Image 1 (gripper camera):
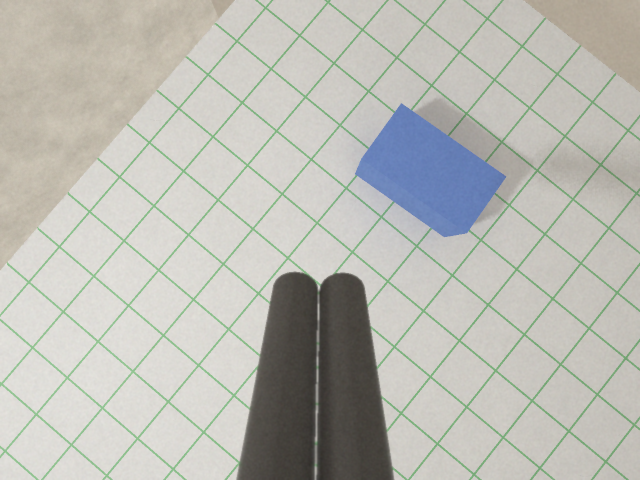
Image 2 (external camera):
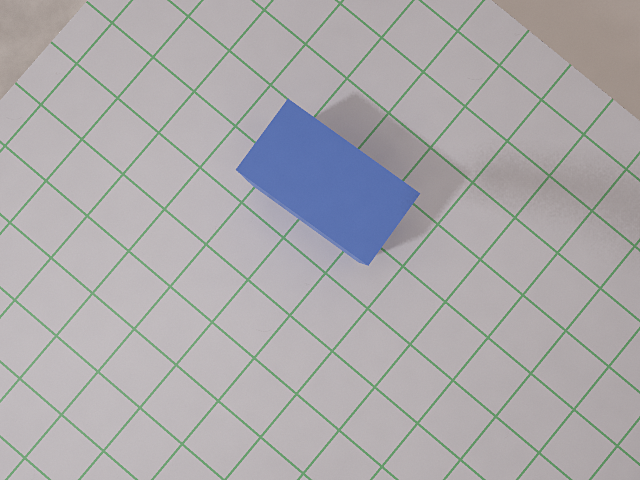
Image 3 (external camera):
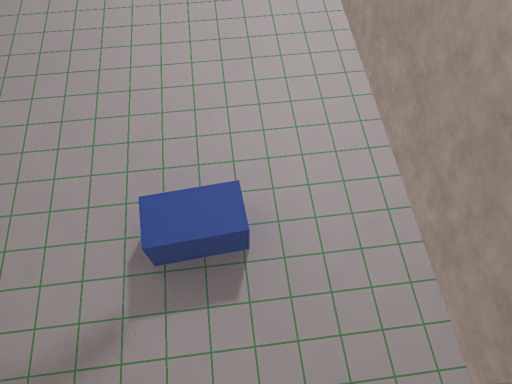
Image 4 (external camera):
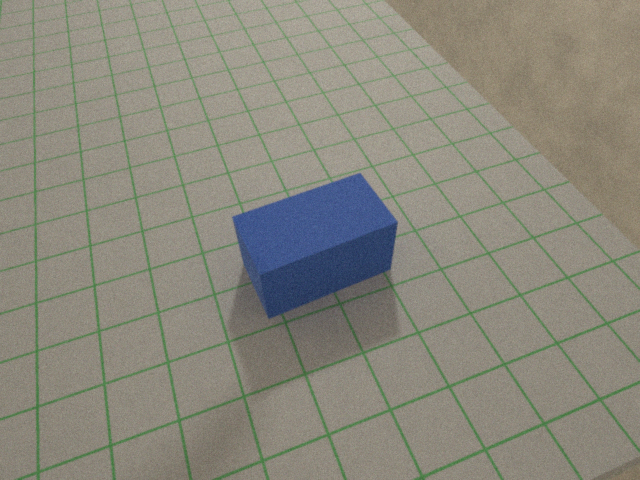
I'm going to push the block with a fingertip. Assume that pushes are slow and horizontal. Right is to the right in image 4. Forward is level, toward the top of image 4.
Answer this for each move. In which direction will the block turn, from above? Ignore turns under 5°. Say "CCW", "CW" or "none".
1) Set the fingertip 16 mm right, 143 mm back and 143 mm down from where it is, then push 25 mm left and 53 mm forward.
CW
